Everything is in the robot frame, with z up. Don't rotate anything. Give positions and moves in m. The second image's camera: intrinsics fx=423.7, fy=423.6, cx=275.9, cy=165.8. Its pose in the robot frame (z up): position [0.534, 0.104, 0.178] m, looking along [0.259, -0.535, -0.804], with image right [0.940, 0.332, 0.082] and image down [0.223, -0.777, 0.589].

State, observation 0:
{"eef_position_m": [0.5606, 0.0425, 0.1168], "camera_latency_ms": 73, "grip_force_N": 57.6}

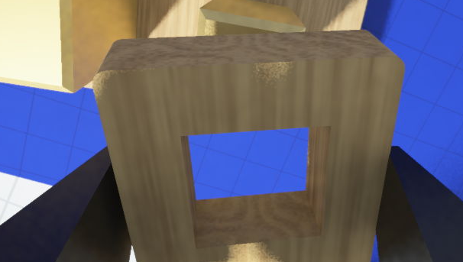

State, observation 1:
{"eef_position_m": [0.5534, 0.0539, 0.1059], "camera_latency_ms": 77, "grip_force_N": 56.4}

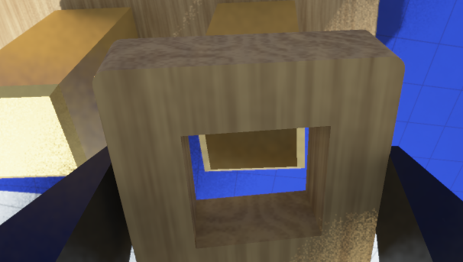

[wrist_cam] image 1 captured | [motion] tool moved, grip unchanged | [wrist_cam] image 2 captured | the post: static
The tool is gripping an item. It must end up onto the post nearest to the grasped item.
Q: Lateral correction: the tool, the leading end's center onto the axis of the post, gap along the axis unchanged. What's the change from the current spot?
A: [-0.0003, 0.0001, 0.0000]
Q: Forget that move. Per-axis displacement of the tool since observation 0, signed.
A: [-0.0072, 0.0114, -0.0109]
